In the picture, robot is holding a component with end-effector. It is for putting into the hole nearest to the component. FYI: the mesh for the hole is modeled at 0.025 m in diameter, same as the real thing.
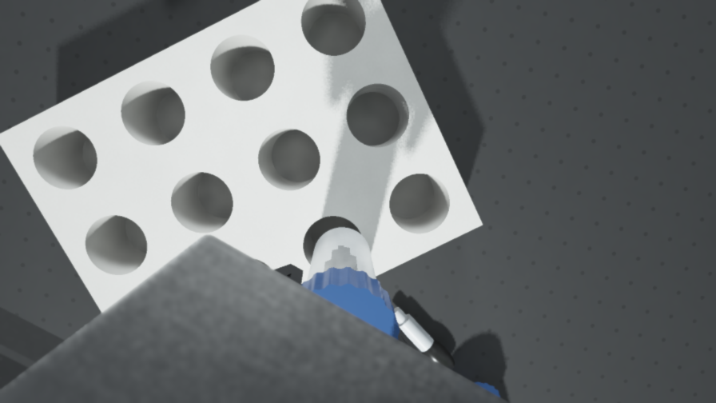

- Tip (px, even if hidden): [342, 254]
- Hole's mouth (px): [333, 245]
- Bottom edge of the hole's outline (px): [333, 275]
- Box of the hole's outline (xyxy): [302, 215, 363, 275]
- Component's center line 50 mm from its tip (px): [341, 298]
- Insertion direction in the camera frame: [-0.03, -0.14, 0.99]
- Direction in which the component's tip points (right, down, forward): [-0.03, -0.16, 0.99]
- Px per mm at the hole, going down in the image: 2.4

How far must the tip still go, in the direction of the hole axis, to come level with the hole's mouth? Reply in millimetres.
Unclear from nearly end-on: probably 0 to 4 mm. A look from the side would help.
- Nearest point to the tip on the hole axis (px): [333, 245]
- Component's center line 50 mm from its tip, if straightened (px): [340, 296]
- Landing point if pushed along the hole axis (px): [342, 254]

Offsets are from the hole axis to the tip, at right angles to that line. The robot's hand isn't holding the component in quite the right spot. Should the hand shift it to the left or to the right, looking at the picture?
It should shift it to the left.

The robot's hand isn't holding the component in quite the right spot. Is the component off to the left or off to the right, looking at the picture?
It's off to the right.

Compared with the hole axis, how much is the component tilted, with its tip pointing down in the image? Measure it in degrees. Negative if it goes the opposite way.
-1

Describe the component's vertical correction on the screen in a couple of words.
Move it up
